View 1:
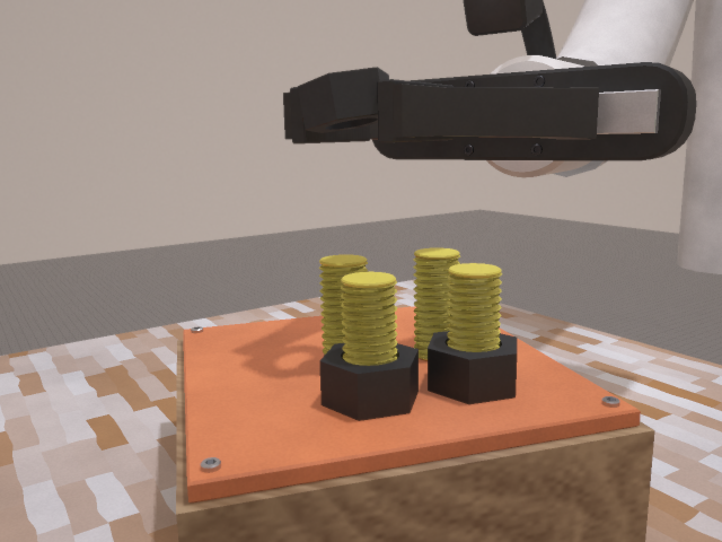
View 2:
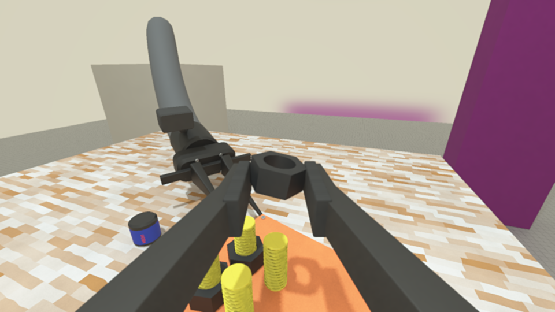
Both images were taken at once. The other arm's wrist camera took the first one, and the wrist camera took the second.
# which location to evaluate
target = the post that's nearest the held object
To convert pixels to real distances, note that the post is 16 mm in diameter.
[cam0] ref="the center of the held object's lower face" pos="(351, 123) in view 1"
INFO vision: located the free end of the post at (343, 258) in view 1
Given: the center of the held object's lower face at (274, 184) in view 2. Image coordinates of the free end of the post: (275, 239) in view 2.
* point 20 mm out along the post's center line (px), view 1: (341, 196)
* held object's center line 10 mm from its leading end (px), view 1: (345, 91)
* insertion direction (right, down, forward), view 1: [0.02, 0.98, 0.21]
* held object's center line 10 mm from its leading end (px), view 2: (278, 168)
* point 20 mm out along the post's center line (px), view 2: (275, 213)
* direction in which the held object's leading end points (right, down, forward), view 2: [-0.18, 0.91, 0.36]
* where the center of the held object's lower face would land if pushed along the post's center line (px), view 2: (275, 246)
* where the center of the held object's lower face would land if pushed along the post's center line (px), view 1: (354, 255)
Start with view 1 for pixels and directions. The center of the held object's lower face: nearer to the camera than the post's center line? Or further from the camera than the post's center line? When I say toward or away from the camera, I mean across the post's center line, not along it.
further
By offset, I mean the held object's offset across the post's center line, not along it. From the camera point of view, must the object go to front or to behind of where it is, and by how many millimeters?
To front, 4.6 mm
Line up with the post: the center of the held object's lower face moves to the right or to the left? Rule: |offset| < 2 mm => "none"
left
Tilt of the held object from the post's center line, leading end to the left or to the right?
right
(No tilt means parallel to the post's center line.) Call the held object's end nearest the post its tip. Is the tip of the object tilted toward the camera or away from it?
toward
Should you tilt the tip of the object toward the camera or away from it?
away
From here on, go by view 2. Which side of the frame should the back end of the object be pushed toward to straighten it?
Left
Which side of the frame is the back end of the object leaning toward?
Right
